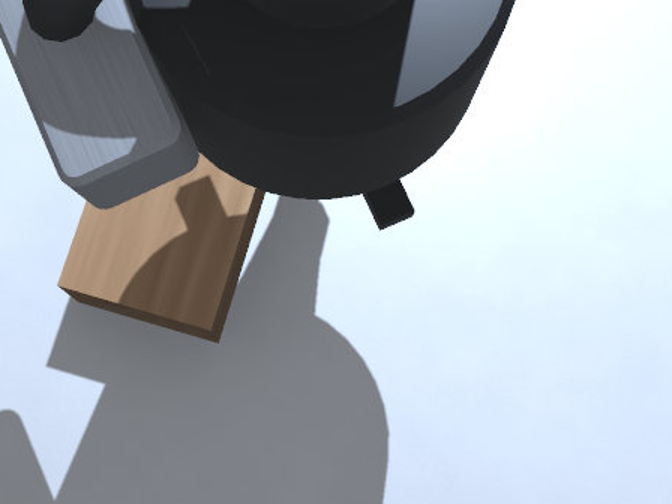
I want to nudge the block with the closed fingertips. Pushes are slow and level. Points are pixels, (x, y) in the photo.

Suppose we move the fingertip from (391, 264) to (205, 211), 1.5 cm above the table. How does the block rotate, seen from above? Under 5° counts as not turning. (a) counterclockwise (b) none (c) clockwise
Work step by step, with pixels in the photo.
In the photo, it goes mostly left.
The center of mass is at (169, 229).
The push's line passes above the center of mass.
Pushing left, above the center of mass, turns it counterclockwise.
Answer: a
